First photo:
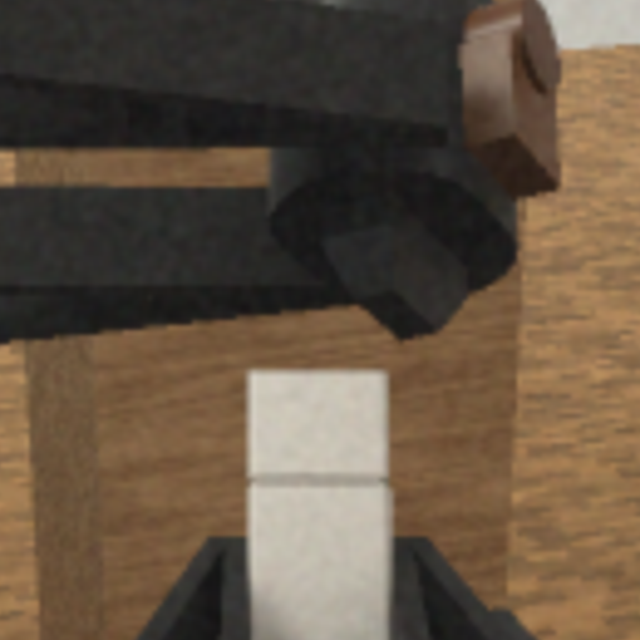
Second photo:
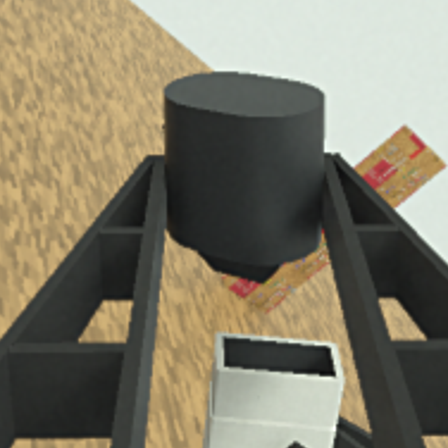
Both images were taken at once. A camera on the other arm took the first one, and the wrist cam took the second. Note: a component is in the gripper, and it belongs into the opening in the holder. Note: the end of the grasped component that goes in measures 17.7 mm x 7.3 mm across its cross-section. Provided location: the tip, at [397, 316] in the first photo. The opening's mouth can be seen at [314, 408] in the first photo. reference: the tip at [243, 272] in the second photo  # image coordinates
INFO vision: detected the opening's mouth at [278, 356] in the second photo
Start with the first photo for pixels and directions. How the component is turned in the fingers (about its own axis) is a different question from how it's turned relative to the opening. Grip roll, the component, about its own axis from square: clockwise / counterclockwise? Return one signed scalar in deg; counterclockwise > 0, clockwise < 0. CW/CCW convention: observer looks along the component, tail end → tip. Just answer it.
-29.4

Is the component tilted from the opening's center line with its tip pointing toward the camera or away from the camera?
toward

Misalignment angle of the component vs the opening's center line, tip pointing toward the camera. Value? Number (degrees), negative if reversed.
6.7

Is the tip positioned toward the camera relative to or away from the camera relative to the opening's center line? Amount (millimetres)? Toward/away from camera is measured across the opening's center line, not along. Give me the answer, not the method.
away, 8 mm

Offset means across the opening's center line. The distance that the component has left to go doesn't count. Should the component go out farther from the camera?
No

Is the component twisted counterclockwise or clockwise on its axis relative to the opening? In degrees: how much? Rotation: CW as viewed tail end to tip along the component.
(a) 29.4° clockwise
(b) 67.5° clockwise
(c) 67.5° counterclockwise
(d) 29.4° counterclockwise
a

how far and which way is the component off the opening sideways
8 mm right

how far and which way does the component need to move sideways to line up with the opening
8 mm left

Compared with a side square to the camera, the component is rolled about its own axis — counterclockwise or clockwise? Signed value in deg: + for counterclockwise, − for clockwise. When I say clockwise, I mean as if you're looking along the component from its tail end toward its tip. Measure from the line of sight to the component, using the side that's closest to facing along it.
-25.1
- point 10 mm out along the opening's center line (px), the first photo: [313, 304]
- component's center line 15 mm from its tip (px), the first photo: [393, 179]
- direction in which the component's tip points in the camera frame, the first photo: [-0.02, 0.91, -0.41]
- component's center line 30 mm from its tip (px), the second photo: [243, 117]
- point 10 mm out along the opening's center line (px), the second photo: [285, 307]
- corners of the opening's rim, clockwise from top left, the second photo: [223, 336], [330, 346], [336, 377], [223, 367]
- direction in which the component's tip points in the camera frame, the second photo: [0.01, 0.95, 0.32]
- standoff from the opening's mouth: 11 mm
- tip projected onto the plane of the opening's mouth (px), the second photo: [236, 327]
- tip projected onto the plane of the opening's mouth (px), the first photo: [399, 431]
